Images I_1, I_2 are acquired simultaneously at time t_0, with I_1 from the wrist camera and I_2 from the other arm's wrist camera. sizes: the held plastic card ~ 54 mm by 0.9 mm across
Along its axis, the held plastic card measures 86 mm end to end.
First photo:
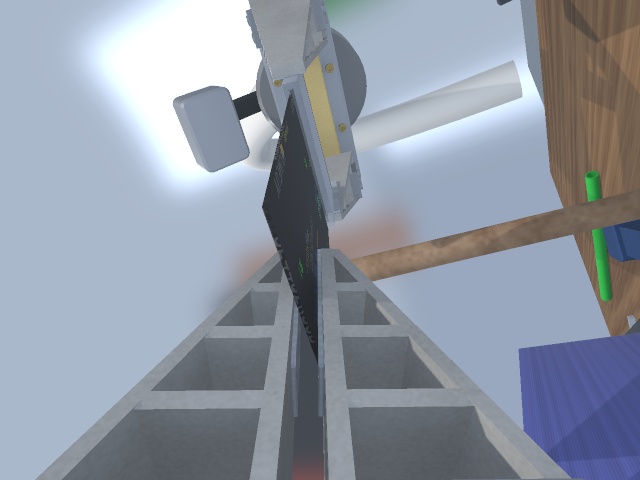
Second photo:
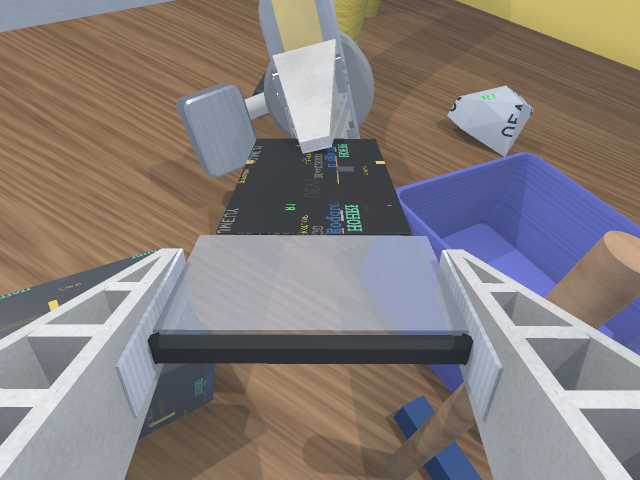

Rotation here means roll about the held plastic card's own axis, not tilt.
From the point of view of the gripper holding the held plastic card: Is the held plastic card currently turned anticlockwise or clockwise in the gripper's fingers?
anticlockwise
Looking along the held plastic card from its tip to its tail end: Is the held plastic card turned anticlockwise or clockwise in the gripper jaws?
clockwise
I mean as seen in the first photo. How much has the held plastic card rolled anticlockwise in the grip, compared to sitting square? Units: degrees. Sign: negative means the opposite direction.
14
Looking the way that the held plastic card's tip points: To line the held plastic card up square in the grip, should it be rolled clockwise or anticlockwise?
clockwise
